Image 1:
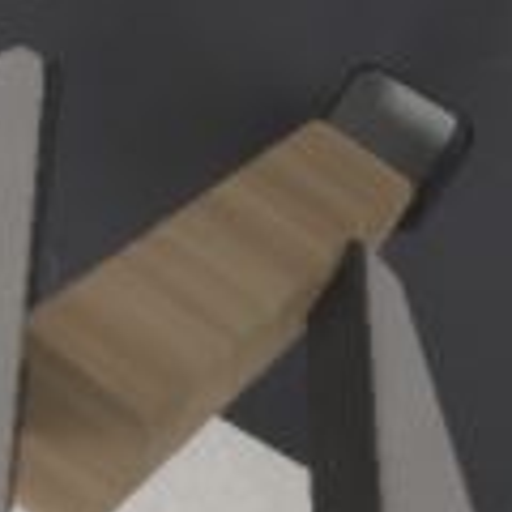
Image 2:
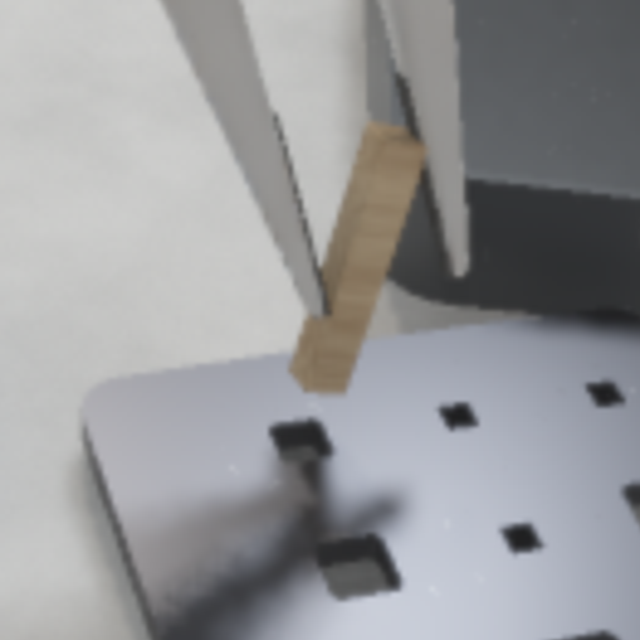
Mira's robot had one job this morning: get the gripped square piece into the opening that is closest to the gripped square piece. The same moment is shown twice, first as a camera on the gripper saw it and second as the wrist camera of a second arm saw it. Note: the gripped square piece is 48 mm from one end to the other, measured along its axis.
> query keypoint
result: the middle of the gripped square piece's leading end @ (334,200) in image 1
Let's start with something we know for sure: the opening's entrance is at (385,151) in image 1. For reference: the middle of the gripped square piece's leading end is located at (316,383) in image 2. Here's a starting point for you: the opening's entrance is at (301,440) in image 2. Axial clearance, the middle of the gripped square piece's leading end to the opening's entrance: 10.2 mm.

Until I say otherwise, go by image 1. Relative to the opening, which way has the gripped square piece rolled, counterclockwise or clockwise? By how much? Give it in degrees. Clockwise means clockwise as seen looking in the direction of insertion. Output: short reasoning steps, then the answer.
Across its leading end, its midline runs from (282,164) to (387,237)
Matched to the opening, that would run from (282,164) to (387,237)
So it's rolled about 0°
So: 0°

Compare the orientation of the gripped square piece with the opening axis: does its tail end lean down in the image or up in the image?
down

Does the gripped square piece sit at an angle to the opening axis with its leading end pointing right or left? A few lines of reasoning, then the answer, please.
Leading end at (334,200)
30 mm back along its center line: (179,326)
If it were straight, that would be at (371,301)
The difference has a component of 191.0 px left
At about 17.96 px/mm, that's 191.0 / 17.96 = 10.6 mm
Its tail end leans asin(10.6 / 30) = 21° that way, so its leading end points right
So: right

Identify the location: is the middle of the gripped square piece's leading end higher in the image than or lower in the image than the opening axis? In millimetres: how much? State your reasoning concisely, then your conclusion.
Leading end at (334,200), opening at (385,151)
Gap along the axis ≈ 10.2 mm
Pushed straight in, it lands at (325,174)
Its miss has a component of 22.5 px down in the image
Scale that way ≈ 13.7 px/mm
Offset = 22.5 / 13.7 = 1.6 mm
So: lower, 1.6 mm

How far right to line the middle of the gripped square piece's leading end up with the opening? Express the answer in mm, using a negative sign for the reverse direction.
4.4

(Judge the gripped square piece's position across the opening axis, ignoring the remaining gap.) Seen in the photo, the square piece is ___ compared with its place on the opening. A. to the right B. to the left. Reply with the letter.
B
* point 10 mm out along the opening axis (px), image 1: (398,175)
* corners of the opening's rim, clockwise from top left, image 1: (364,62), (474,129), (406,239), (296,173)
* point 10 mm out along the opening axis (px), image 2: (307,400)
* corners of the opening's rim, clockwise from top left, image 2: (268,426), (318,418), (334,455), (284,463)
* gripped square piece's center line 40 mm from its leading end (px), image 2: (383,178)
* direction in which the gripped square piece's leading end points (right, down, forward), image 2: [-0.22, 0.80, 0.56]
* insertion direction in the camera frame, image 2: [-0.02, 0.61, 0.79]
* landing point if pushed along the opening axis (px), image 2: (310,423)

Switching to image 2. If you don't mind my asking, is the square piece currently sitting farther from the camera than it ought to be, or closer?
farther

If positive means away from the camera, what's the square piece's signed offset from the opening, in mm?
+4.6 mm
